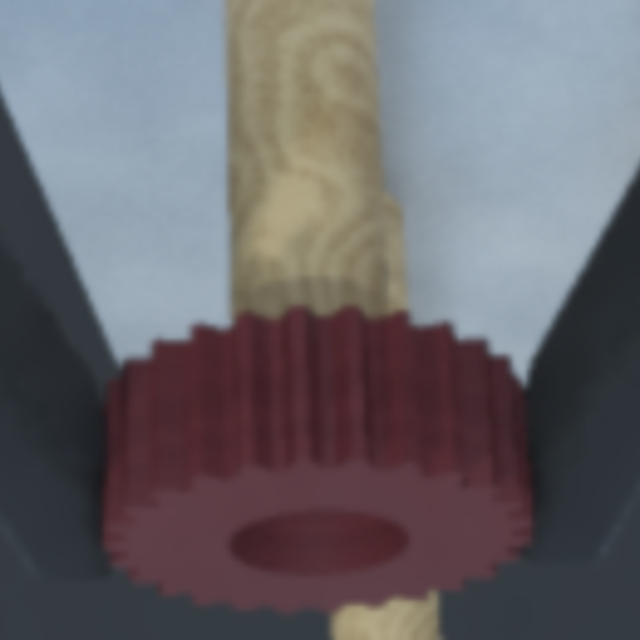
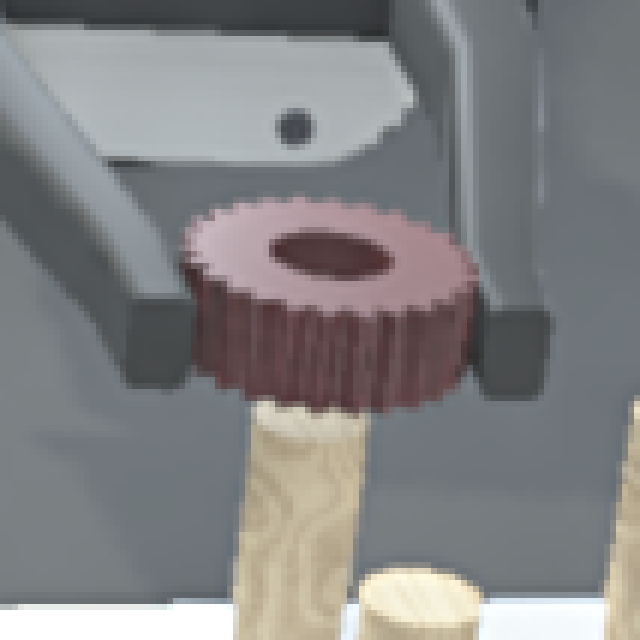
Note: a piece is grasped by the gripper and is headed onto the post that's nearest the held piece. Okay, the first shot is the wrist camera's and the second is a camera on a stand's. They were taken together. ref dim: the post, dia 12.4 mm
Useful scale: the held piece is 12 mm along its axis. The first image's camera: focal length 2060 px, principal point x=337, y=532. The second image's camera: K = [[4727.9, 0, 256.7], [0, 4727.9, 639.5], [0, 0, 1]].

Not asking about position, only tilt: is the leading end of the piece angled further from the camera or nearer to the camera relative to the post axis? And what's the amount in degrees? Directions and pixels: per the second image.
further, 1°

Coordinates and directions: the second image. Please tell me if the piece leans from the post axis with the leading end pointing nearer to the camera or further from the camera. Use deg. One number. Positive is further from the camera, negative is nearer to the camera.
+1
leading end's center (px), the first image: x=313, y=401
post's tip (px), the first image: x=309, y=315
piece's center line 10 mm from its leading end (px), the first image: x=318, y=524
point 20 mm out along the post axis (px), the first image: x=318, y=557
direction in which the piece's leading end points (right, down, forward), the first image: [-0.04, -0.93, 0.36]
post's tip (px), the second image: x=311, y=417
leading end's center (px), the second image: x=319, y=354
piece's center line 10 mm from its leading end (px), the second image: x=329, y=268
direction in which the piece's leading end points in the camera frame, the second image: [-0.10, 0.89, 0.45]
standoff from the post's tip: 7 mm
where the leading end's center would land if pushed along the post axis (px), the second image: x=311, y=417
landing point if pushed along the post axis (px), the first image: x=310, y=315

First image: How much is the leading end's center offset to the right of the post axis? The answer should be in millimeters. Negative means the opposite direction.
0
